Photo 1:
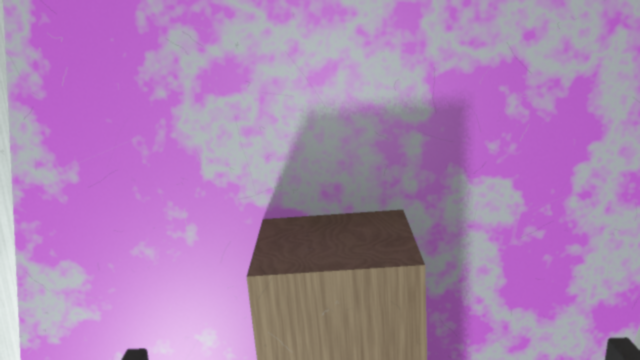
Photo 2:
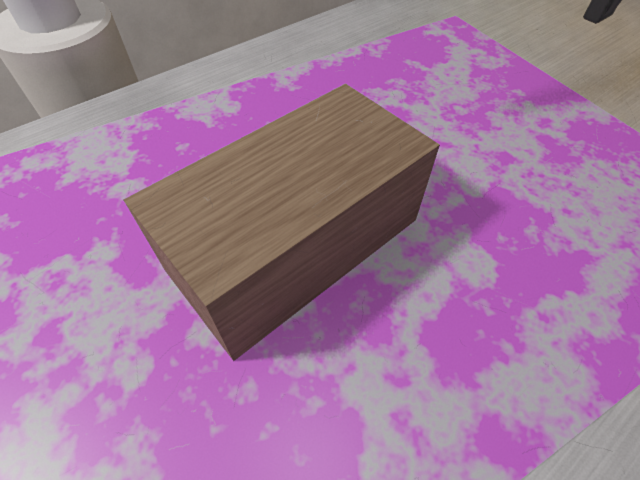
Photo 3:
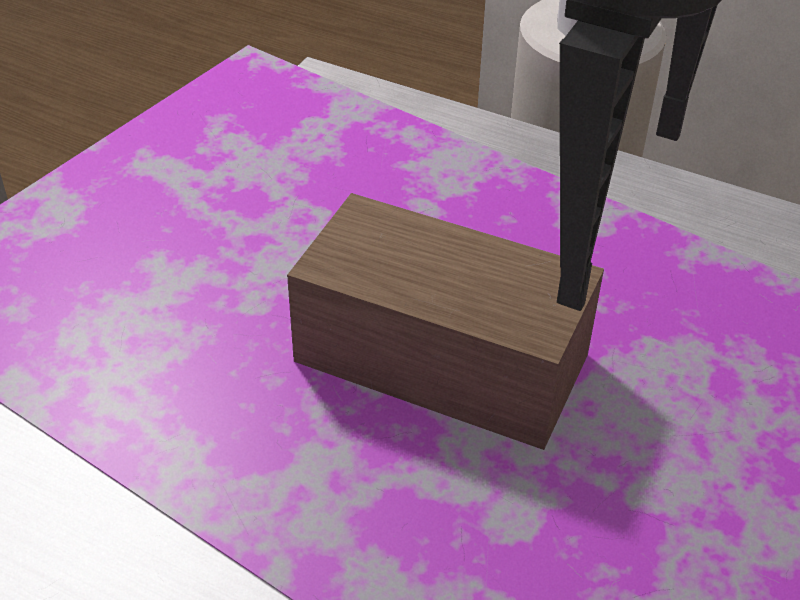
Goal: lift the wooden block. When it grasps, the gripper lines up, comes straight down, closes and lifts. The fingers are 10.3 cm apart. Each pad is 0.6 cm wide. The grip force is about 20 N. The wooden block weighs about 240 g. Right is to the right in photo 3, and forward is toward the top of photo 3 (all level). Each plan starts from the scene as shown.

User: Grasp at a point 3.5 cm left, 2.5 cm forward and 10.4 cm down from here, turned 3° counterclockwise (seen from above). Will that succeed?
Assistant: Yes.

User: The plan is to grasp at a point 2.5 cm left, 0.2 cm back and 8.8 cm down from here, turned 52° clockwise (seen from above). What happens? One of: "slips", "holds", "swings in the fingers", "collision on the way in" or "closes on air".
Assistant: slips

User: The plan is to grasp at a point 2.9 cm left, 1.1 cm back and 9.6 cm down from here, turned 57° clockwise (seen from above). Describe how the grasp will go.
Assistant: It slips out as the fingers close.
